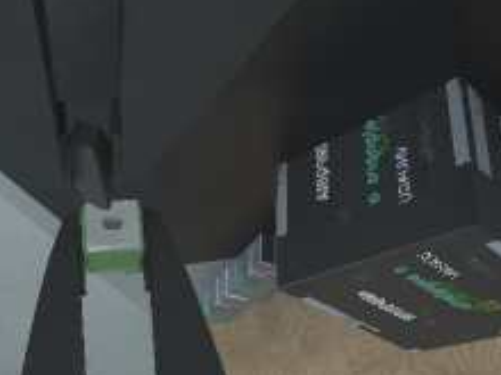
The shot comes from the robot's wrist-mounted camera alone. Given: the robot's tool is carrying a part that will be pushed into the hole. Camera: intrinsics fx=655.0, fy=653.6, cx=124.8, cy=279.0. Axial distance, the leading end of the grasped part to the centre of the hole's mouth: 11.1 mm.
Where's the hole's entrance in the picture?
(112, 222)

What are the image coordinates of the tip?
(102, 203)

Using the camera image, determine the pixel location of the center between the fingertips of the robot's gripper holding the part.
(92, 171)

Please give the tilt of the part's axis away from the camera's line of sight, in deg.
24

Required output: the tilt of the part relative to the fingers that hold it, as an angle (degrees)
5

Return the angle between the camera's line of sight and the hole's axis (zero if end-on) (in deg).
22

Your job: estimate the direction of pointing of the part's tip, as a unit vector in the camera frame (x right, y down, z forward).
[0.07, 0.29, 0.96]

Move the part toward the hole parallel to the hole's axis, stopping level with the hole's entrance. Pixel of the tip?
(103, 218)

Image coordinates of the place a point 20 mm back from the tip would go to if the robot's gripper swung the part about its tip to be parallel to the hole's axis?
(101, 173)

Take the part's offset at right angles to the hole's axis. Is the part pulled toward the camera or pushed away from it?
pushed

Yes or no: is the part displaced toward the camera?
No

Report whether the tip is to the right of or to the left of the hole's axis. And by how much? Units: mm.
2.9 mm left

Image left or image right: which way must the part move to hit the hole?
Image right

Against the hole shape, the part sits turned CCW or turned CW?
CW

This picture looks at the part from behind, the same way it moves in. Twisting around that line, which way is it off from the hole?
Clockwise.

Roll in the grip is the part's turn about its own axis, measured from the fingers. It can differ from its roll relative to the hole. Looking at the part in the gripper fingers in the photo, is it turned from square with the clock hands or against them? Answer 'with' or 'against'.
with

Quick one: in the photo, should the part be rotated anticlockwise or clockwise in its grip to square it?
It should be rotated anticlockwise in its grip.

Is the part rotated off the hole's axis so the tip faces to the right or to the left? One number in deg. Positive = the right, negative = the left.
5

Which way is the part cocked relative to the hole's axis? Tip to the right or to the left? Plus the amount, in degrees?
5° right

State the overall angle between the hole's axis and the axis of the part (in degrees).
5
